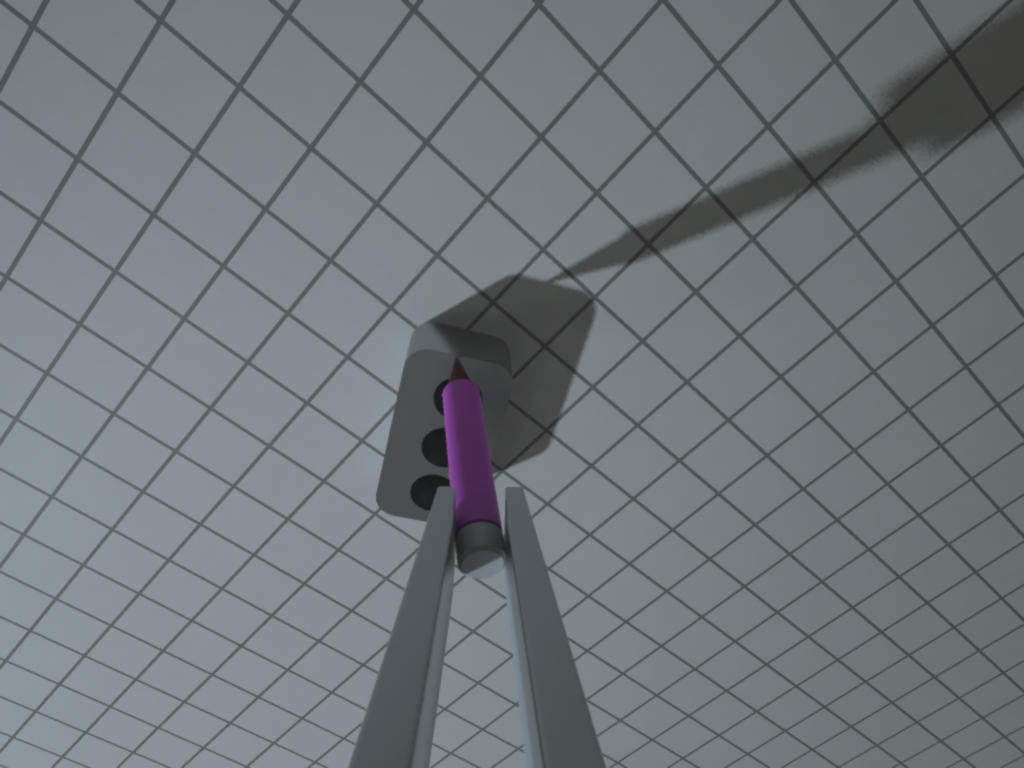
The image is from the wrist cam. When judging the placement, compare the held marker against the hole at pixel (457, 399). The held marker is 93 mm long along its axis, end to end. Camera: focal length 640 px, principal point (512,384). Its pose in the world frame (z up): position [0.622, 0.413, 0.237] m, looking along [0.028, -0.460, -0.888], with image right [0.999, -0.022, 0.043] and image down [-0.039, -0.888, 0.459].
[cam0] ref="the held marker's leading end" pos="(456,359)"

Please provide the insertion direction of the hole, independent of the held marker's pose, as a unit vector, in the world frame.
[0.00, 0.00, -1.00]

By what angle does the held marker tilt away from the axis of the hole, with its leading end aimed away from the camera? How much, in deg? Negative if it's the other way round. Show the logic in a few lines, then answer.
If it were straight, the held marker would be seen about 25° from end-on
It's seen about 33° from end-on
Its tail end leans 33 - 25 = 8° away from the camera, so its leading end points towards the camera
Answer: -8

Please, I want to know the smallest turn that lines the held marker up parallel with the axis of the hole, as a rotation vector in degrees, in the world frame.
[-8, -5, 0]

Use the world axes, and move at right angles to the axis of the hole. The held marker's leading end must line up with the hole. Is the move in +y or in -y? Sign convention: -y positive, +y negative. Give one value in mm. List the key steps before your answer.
Move right ≈ 1.5 mm, along [0.99, -0.13, 0.00]
Move away from the camera ≈ 16.7 mm, along [-0.13, -0.99, 0.00]
y: 1.5 × -0.13 + 16.7 × -0.99 = -16.7 mm
Answer: 16.7

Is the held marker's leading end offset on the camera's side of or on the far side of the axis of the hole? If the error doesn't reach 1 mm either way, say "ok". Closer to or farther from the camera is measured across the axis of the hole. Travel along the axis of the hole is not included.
Camera's side

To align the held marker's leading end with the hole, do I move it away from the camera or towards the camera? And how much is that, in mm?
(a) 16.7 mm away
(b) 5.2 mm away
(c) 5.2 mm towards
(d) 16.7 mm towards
a

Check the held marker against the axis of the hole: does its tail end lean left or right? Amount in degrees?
Right, 6 degrees
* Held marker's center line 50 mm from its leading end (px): (468,450)
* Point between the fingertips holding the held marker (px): (480,519)
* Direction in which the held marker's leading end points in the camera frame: [-0.14, -0.57, 0.81]
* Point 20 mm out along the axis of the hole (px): (456,426)
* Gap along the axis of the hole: 1.2 mm
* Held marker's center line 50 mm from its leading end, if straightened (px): (450,432)
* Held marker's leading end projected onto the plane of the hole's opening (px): (456,358)
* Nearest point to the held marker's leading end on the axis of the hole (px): (457,400)
